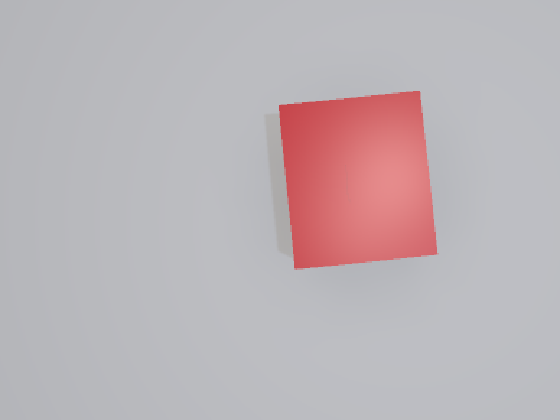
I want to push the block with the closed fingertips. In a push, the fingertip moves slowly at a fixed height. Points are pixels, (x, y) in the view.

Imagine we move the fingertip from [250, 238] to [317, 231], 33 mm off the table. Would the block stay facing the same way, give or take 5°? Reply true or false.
false
